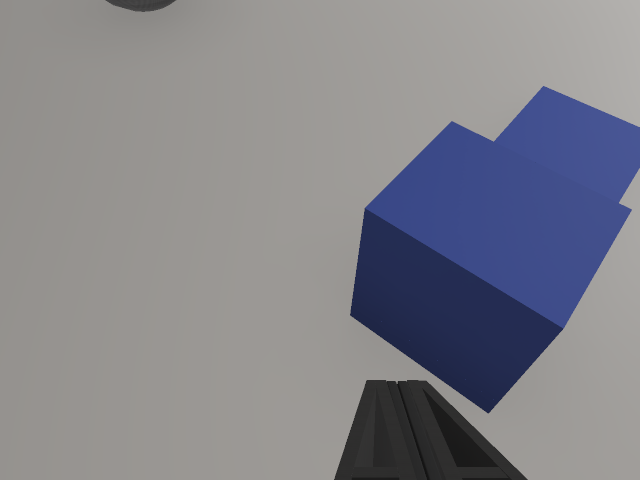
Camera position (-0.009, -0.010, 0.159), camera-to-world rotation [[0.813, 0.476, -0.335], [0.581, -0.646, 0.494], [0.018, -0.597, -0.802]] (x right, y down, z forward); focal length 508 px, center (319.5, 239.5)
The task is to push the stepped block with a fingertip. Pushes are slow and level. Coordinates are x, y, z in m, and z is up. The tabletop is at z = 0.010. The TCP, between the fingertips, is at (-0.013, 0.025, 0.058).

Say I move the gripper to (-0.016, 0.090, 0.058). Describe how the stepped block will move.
It slides along with almost no turn.

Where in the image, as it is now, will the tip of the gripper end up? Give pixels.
(513, 208)
